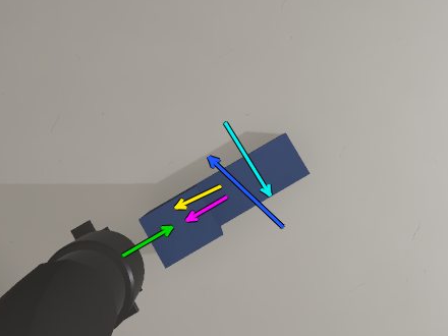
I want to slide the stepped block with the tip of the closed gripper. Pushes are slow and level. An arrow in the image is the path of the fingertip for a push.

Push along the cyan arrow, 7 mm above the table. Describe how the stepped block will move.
It slides, and turns clockwise by about 35° (seen from above).
